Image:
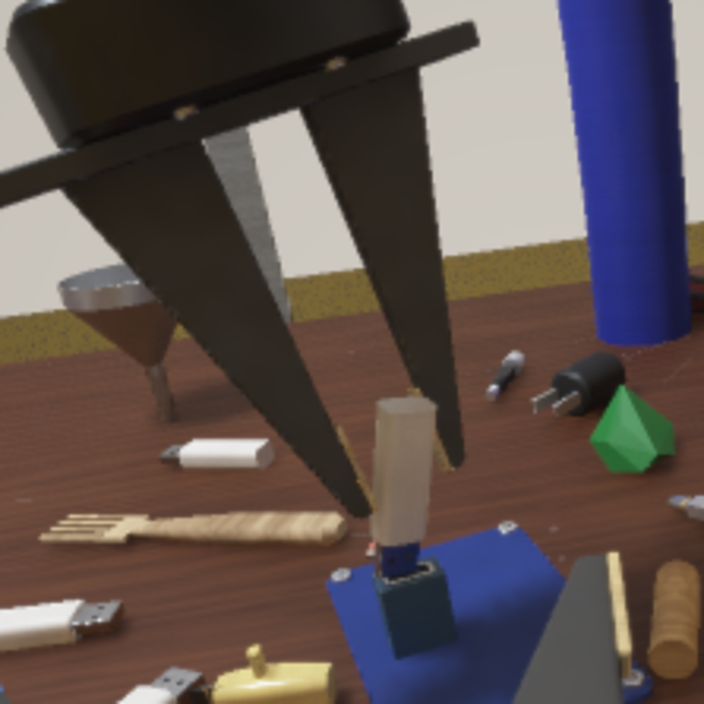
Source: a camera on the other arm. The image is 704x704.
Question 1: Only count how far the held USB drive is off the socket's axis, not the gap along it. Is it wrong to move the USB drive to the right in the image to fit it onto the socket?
No
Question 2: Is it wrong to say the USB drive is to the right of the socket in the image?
Yes
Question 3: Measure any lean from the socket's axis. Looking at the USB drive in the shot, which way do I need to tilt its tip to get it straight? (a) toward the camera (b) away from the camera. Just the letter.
a
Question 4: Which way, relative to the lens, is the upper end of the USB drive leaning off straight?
Toward the lens
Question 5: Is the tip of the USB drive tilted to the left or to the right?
The tip is tilted to the left.
